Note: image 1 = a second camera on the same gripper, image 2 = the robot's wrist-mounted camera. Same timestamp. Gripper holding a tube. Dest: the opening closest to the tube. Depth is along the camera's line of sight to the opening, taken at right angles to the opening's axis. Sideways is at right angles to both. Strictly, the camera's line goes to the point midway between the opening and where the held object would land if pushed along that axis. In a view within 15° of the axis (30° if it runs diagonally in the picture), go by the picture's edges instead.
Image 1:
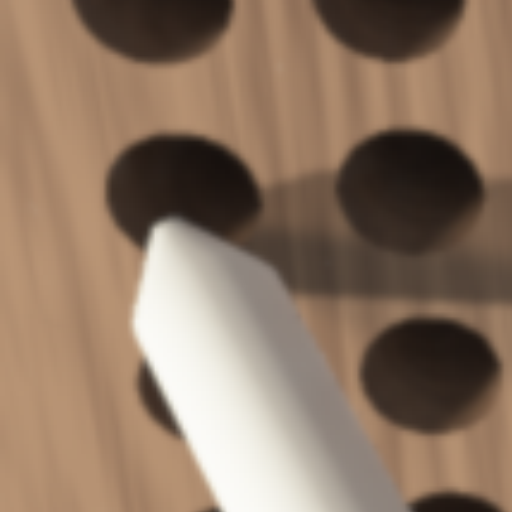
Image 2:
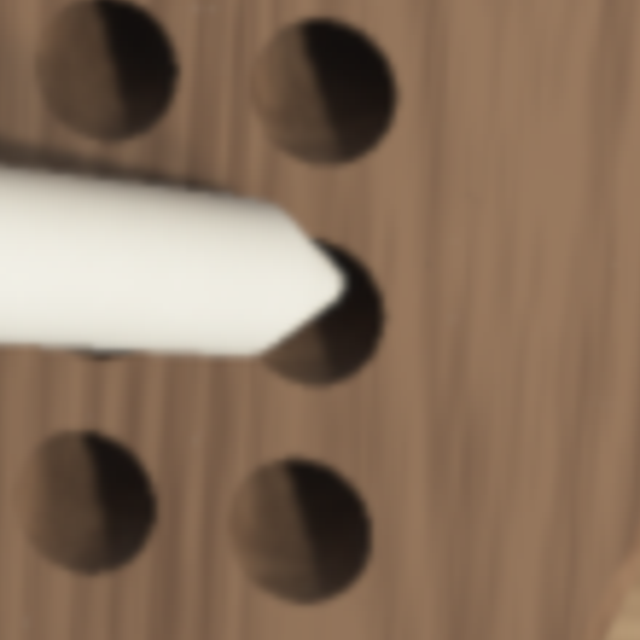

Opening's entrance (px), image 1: (184, 198)
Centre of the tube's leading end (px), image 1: (170, 233)
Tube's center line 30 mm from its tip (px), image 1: (299, 477)
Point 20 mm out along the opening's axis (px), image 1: (125, 299)
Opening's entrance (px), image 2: (311, 312)
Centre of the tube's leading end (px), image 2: (325, 283)
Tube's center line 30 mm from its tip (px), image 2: (58, 259)
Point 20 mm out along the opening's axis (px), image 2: (239, 419)
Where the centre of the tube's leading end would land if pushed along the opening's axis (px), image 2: (328, 279)
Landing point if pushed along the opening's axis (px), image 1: (173, 229)
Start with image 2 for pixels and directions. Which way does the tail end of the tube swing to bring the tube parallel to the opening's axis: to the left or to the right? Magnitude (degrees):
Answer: Right, 23.4 degrees
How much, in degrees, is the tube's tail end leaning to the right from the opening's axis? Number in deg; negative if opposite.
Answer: -23.4
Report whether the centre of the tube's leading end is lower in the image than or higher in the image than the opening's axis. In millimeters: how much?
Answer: Higher, 2.6 mm
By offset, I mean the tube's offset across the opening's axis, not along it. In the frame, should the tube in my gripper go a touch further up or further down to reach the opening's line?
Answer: down
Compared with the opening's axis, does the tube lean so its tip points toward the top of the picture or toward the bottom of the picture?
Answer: Down
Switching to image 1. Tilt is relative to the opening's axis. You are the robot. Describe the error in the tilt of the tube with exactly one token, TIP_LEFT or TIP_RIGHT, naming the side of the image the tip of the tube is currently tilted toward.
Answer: TIP_LEFT
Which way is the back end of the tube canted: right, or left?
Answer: It's canted right.
